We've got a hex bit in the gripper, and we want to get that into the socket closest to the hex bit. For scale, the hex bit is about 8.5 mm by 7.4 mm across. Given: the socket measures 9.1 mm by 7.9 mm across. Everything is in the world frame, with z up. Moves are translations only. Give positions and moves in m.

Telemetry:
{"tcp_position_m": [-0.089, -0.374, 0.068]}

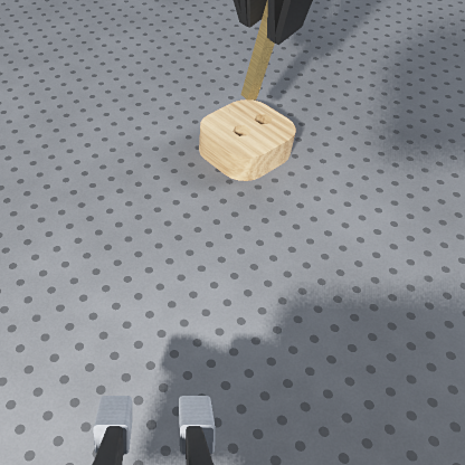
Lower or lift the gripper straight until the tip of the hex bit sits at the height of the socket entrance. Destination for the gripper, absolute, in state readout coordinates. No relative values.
[-0.089, -0.374, 0.050]
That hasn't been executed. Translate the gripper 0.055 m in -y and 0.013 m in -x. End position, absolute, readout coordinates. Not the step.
[-0.102, -0.429, 0.068]
